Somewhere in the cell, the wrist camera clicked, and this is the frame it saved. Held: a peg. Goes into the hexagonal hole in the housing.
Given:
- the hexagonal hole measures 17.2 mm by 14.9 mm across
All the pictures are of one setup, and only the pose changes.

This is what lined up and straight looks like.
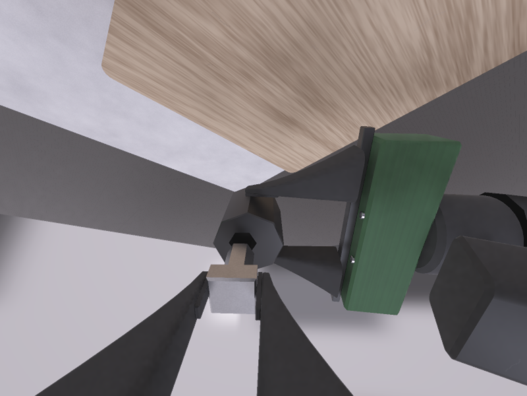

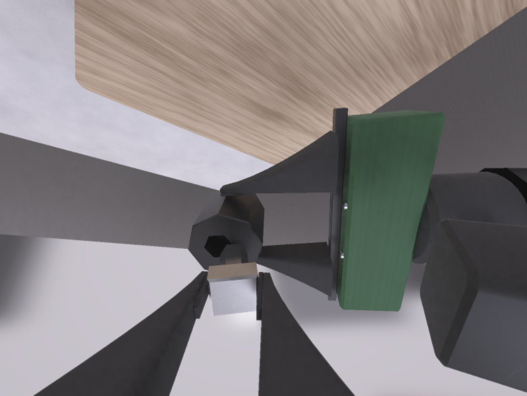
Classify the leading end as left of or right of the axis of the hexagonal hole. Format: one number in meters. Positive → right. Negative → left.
0.0094

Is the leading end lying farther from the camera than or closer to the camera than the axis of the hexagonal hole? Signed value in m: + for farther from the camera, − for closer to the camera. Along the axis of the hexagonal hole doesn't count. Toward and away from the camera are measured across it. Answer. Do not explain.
0.0009

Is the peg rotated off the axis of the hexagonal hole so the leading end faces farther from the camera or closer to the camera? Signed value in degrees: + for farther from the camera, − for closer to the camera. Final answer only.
4
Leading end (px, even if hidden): (233, 253)

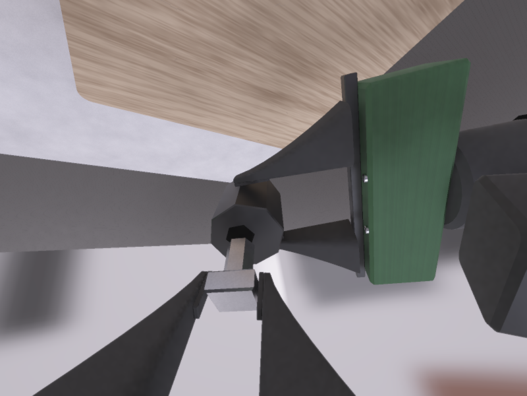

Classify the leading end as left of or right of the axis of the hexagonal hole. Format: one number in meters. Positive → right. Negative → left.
0.0015

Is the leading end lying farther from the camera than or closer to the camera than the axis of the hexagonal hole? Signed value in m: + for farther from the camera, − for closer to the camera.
0.0025

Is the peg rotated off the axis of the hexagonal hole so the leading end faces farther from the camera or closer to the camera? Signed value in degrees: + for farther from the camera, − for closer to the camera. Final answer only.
-13
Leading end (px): (241, 245)

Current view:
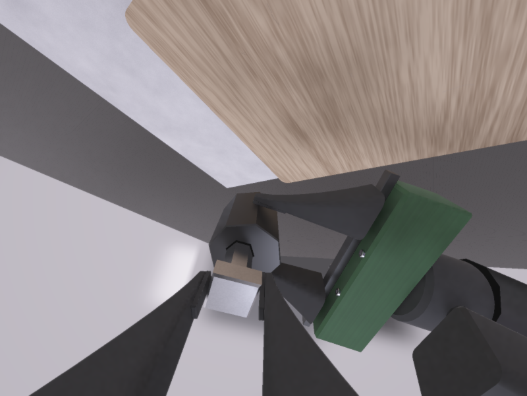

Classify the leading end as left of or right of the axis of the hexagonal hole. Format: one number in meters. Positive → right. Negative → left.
-0.0001

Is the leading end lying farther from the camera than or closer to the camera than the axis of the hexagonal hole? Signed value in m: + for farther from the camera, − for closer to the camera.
-0.0004

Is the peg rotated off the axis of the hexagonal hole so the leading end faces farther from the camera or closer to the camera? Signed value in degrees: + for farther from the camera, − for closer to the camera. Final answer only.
0
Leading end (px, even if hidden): (239, 252)

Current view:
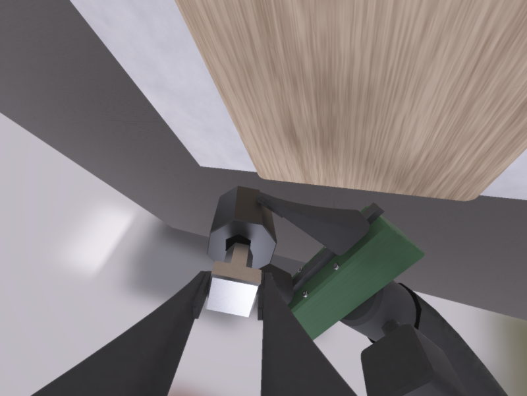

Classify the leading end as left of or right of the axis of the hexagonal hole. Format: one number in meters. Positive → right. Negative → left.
0.0015

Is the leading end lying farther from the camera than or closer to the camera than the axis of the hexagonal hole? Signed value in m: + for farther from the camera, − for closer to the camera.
-0.0008

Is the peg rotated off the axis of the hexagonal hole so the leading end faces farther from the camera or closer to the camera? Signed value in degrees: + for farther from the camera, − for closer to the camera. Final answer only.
3
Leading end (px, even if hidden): (240, 252)
